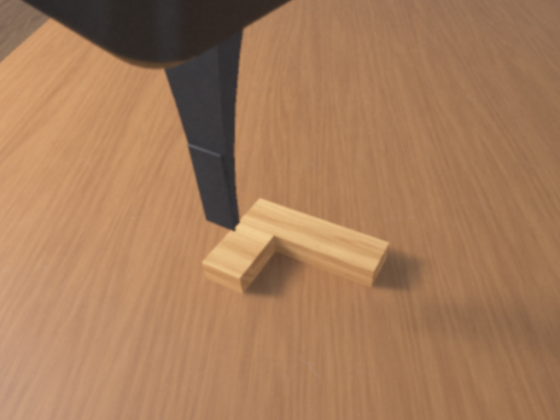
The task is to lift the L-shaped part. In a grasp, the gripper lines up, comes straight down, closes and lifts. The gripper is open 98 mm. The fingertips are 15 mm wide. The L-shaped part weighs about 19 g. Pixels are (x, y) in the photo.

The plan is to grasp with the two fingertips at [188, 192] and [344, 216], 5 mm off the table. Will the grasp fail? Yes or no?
Yes
